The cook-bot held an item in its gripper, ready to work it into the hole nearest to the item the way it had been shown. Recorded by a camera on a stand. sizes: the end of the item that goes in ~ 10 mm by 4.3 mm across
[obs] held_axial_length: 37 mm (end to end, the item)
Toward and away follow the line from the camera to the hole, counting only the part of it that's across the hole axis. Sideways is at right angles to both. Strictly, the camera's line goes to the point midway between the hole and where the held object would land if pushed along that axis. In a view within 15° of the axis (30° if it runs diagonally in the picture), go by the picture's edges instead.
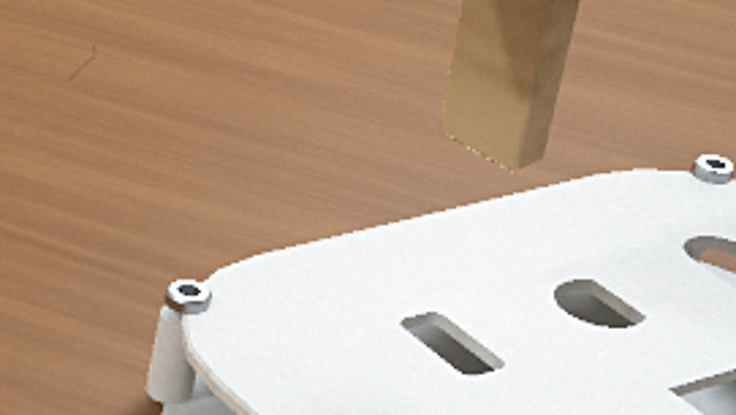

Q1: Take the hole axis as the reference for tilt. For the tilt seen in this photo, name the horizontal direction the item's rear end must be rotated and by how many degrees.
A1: Right, 4.6°

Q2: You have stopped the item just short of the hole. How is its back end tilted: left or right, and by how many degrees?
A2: Left, 4.6°

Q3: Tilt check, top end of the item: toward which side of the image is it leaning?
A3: Left

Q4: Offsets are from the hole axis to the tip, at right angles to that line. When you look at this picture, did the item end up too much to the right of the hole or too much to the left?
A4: left

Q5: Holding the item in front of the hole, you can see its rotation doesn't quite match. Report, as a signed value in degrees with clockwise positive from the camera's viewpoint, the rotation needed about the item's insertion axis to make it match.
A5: +6.0 degrees

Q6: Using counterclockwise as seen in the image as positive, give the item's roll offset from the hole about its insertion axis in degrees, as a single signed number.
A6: 6.0

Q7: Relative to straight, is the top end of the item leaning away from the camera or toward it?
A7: It leans 6.2 degrees toward the camera.

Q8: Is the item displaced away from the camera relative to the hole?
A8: Yes
